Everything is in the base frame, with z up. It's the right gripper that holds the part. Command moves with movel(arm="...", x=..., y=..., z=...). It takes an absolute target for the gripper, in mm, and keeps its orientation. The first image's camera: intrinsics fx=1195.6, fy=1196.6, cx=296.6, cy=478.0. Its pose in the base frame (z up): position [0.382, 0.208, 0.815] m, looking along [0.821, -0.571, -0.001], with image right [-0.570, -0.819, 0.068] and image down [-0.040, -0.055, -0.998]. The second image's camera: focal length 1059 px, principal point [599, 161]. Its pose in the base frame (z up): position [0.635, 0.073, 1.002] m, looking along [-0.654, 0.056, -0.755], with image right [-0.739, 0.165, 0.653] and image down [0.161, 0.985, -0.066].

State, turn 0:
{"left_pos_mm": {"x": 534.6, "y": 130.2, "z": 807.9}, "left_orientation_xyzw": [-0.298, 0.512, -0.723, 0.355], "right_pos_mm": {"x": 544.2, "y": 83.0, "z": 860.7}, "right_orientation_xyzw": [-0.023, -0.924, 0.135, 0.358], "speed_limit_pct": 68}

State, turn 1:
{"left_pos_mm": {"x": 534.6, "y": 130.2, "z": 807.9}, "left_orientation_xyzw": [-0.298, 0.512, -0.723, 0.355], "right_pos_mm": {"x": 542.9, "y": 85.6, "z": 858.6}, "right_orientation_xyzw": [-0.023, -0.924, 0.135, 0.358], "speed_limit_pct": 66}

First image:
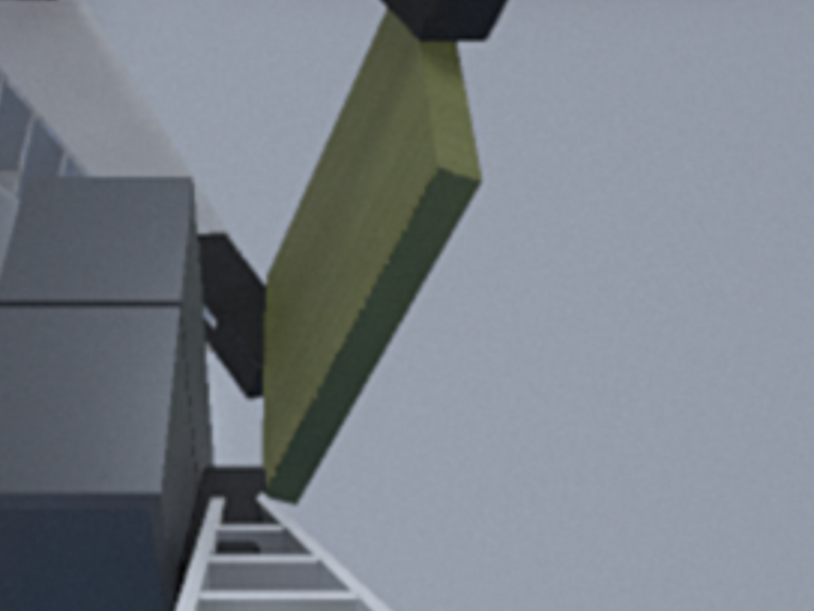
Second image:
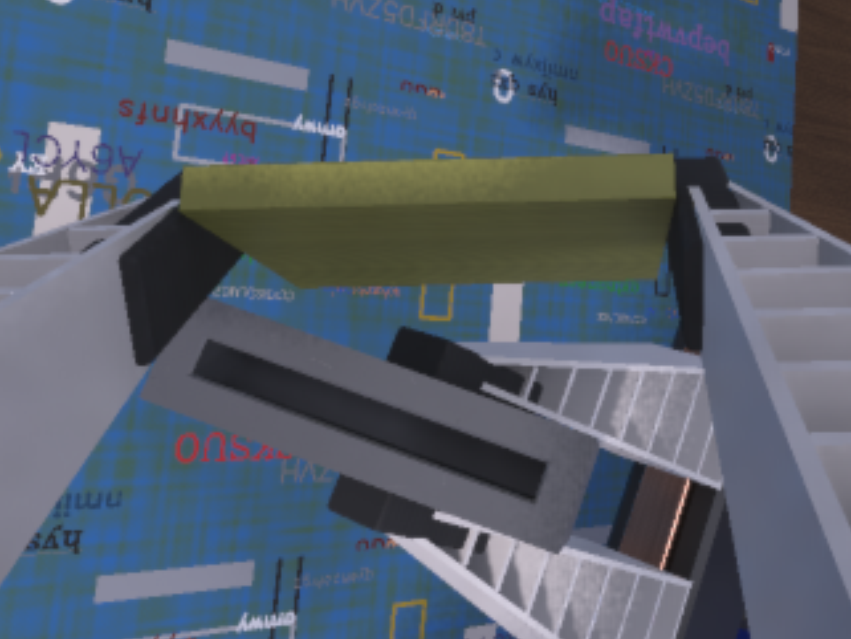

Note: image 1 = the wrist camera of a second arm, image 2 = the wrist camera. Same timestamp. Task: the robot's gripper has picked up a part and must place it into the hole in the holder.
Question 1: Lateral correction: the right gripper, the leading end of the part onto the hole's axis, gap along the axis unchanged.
movel(arm="right", x=567.2, y=108.2, z=849.9)
